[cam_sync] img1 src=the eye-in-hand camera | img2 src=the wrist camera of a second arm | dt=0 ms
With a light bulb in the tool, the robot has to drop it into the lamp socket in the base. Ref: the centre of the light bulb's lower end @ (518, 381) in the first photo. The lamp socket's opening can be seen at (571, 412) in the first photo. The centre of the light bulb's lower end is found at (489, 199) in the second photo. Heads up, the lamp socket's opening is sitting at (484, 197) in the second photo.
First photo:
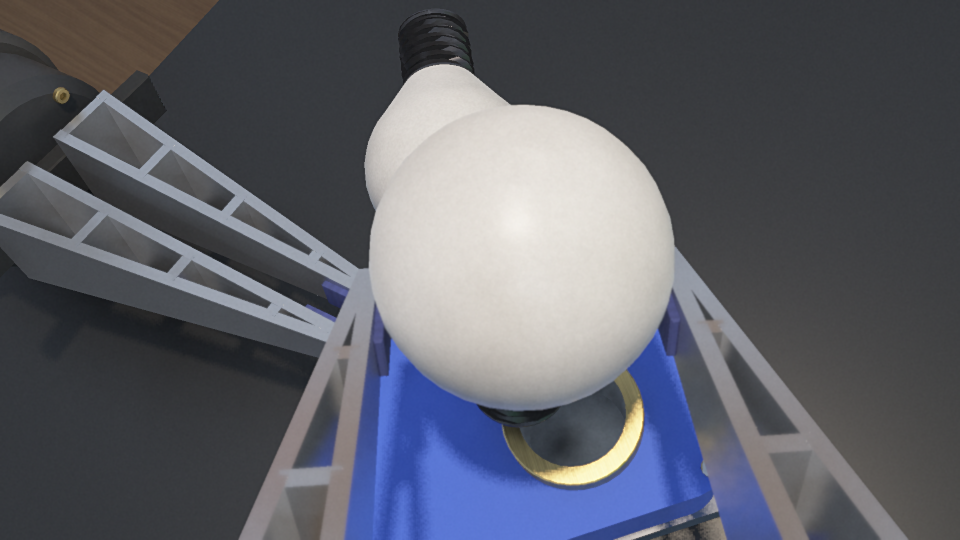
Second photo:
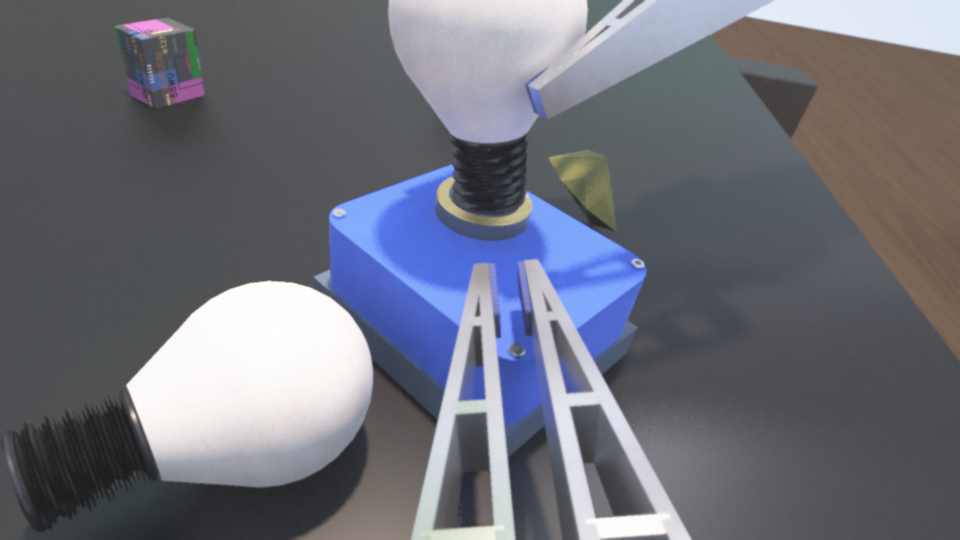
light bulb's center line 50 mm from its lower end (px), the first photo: (520, 282)
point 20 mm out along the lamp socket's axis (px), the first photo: (564, 390)
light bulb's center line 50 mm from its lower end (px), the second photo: (488, 50)
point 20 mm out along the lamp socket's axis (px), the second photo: (493, 149)
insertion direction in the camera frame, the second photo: [-0.15, 0.78, 0.61]
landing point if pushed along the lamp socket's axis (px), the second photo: (486, 217)
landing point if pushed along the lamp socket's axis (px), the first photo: (522, 389)
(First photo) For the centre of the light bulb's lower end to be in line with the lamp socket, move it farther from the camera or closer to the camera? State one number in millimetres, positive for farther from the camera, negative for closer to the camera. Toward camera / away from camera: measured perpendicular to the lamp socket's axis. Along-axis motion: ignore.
-10
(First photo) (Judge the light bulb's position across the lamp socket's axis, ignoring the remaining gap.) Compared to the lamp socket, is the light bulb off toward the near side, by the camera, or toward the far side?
Toward the far side, 10 mm.
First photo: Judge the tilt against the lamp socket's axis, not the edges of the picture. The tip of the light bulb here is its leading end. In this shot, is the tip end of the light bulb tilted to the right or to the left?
It's tilted to the left.
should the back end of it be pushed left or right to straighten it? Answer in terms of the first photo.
left
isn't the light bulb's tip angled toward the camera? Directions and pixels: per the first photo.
yes
